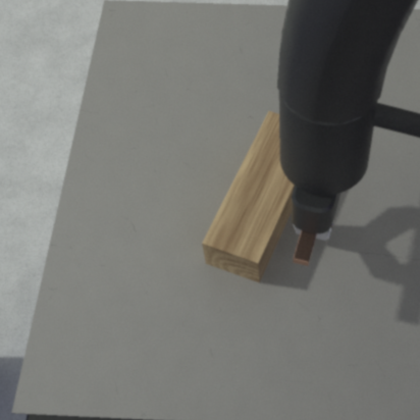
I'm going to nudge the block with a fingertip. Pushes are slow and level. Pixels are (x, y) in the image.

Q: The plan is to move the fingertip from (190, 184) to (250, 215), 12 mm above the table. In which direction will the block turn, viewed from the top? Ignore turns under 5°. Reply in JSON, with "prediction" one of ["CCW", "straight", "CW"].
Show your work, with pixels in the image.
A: In the image, it goes mostly right.
The center of mass is at (264, 193).
The push's line passes below the center of mass.
Pushing right, below the center of mass, turns it counterclockwise.
Answer: {"prediction": "CCW"}
